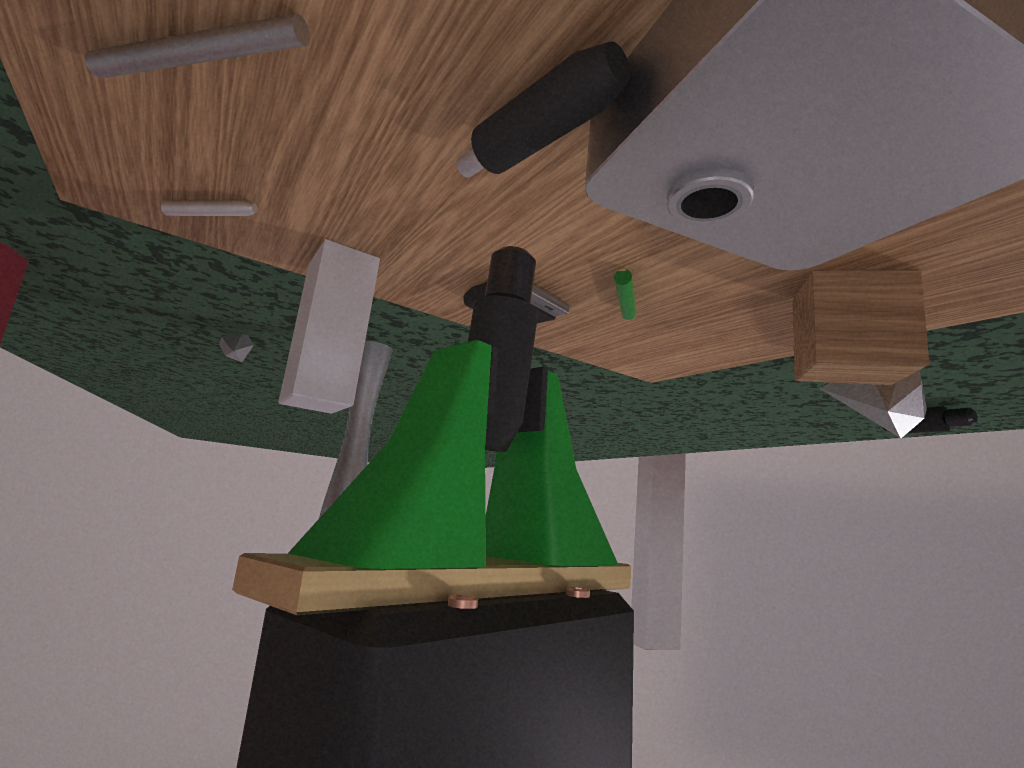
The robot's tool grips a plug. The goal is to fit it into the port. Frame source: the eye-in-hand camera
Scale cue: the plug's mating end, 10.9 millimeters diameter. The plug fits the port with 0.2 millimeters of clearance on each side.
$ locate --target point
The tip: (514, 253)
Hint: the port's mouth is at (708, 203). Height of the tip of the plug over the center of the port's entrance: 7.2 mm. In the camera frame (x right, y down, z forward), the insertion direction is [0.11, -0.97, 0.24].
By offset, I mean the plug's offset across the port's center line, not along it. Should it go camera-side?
Yes.
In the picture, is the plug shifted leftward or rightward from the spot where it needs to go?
It's shifted leftward.
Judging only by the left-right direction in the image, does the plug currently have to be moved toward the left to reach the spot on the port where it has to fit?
No
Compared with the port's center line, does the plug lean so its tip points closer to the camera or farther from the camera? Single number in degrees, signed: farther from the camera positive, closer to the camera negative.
-1
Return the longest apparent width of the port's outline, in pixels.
57 px
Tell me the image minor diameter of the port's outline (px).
30 px
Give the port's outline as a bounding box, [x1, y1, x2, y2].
[680, 187, 737, 218]
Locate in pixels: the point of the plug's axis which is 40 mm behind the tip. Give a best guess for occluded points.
(489, 416)
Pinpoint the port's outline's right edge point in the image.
(737, 204)
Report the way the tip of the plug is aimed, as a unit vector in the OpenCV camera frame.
[0.14, -0.97, 0.20]
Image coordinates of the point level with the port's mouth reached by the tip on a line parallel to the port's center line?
(517, 227)
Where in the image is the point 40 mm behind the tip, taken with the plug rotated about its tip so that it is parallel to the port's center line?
(495, 416)
